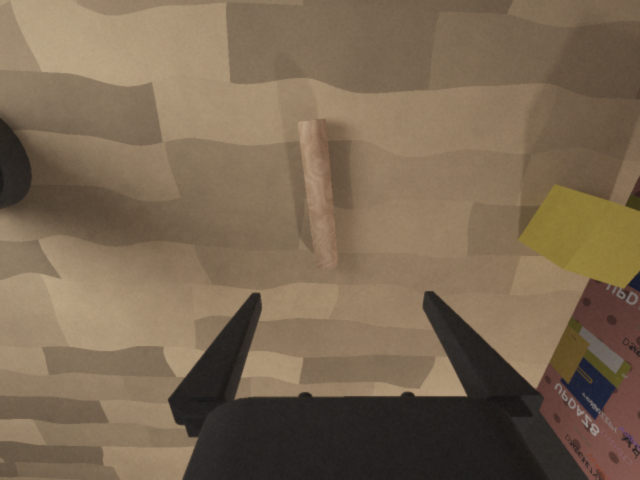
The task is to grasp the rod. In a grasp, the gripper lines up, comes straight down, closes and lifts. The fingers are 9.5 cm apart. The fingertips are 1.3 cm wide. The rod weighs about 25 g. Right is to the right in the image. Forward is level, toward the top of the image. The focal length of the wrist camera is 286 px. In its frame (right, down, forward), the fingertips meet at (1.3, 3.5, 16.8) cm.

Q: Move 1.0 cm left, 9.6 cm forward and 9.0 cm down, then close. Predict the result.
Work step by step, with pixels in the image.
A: Open fingertips: (260, 120) and (389, 118)
Their height above the table: 0.9 cm
Way in: clear.
The fingers overlap it by 1.2 cm from their tips.
Width at the pads: 2.0 cm
Once gripped, the pads press on it head-on.
Weight: about 25 g
Center of mass: (319, 199), 5.9 cm horizontally from the middle of where it's gripped
The pads can hold that.
Answer: It's held firmly, and lifts cleanly.

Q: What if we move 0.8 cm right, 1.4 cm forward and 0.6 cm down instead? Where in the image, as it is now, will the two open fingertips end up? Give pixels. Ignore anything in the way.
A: (274, 274) and (436, 273)

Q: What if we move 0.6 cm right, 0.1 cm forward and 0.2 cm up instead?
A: (271, 301) and (435, 299)

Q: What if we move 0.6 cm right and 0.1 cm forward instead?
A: (270, 299) and (433, 297)

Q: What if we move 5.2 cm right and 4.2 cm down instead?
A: (345, 266) and (478, 265)

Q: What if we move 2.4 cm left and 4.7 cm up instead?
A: (186, 364) and (403, 363)

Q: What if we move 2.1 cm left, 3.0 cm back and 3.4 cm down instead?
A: (245, 306) and (373, 305)

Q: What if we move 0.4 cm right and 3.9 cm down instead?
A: (278, 267) and (411, 266)

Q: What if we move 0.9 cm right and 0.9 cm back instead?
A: (277, 313) and (436, 312)
